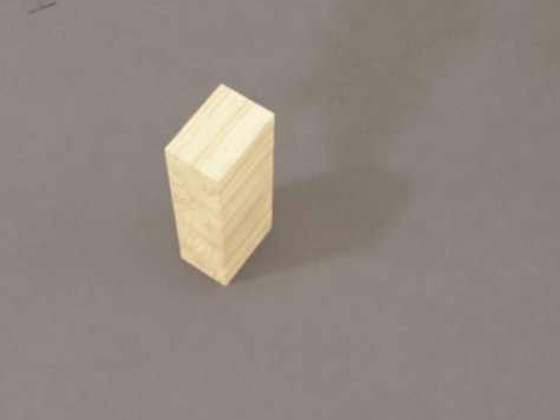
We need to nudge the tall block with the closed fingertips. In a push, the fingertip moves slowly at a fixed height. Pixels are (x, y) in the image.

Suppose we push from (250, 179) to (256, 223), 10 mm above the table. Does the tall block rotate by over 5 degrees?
Yes.
